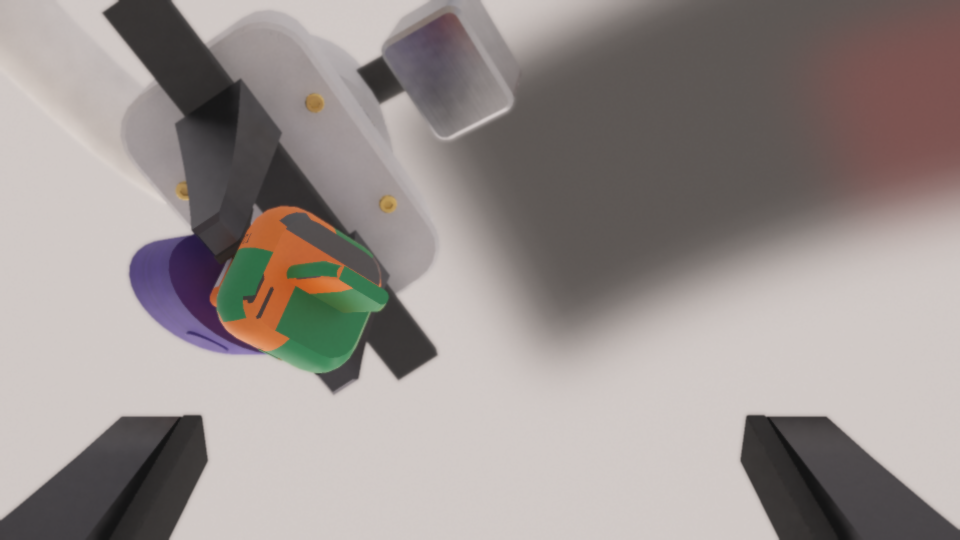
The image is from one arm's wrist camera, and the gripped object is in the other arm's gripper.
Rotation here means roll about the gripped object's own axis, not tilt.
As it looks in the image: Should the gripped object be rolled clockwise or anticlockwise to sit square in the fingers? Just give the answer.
Clockwise
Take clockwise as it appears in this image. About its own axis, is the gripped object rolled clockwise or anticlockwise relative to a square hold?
Anticlockwise
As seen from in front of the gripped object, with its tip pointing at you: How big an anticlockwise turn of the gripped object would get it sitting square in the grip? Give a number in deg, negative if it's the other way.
-19.9
